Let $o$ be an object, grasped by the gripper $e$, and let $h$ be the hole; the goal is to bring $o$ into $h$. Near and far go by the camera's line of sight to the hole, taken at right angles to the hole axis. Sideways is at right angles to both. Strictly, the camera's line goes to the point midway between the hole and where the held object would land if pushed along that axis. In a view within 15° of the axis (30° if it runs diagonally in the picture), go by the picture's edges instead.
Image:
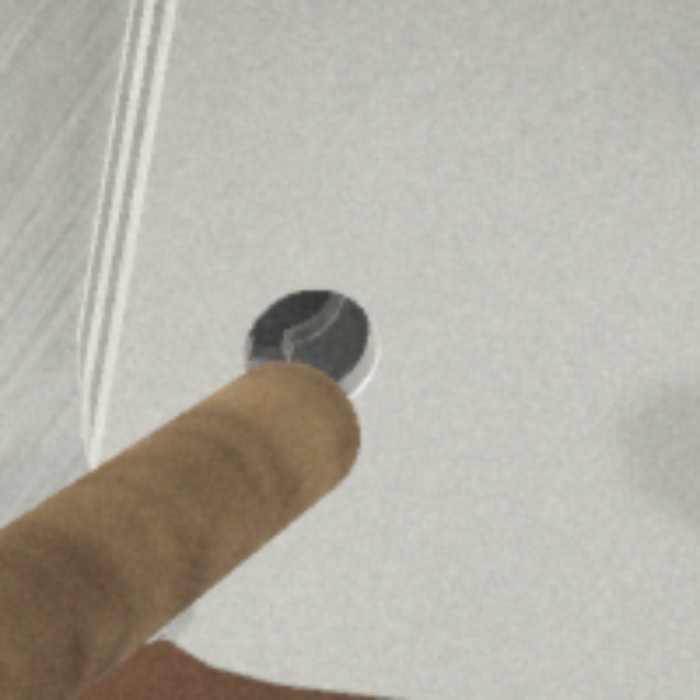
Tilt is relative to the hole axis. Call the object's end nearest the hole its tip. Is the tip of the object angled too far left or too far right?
Too far right
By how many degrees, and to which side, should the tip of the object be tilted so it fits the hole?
24° to the left
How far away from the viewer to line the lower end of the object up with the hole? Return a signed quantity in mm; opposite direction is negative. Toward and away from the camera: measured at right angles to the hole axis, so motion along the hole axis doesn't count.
6.9
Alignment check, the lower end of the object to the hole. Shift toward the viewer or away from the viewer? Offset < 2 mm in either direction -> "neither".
Away
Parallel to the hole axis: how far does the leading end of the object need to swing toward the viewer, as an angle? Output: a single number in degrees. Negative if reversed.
15
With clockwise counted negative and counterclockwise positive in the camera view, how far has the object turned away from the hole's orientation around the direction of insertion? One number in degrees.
-21°
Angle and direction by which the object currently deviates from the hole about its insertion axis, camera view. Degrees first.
21° clockwise
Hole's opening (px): [311, 351]
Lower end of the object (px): [287, 431]
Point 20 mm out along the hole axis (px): [353, 446]
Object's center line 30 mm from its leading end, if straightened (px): [369, 653]
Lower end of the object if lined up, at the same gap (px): [381, 508]
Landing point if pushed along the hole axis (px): [234, 288]
